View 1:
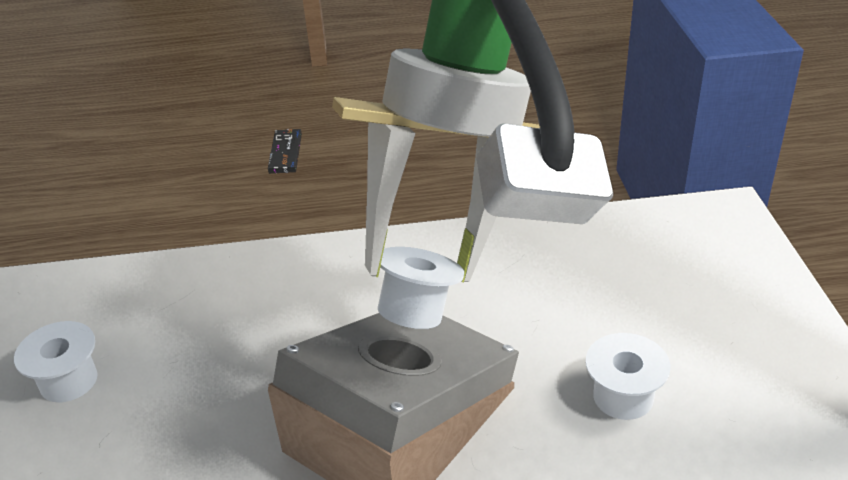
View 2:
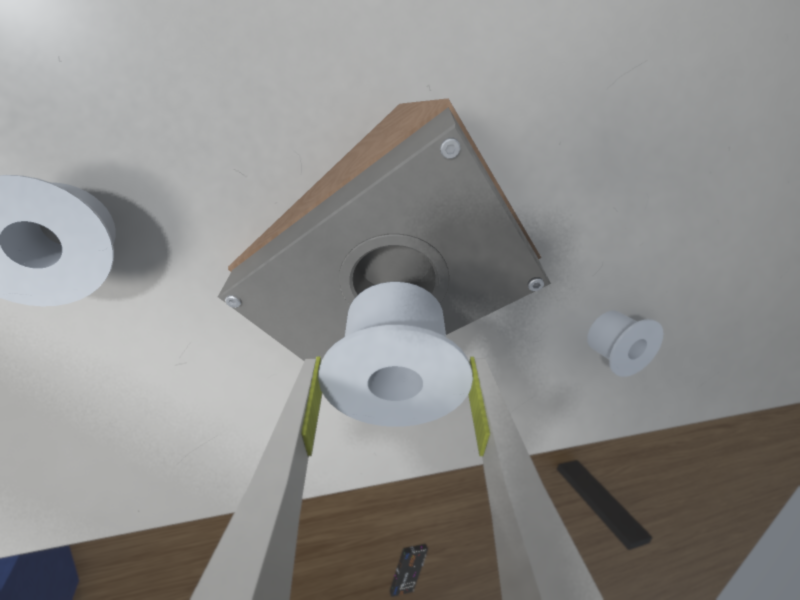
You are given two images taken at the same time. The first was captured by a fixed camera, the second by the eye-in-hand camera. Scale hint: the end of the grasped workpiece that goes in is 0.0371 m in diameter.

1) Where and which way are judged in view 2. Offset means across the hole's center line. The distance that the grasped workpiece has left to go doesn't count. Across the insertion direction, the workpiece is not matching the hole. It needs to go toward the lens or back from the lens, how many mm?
Back from the lens, 2.4 mm.

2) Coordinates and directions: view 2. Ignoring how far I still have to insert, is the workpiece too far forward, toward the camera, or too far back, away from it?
It's too far forward.
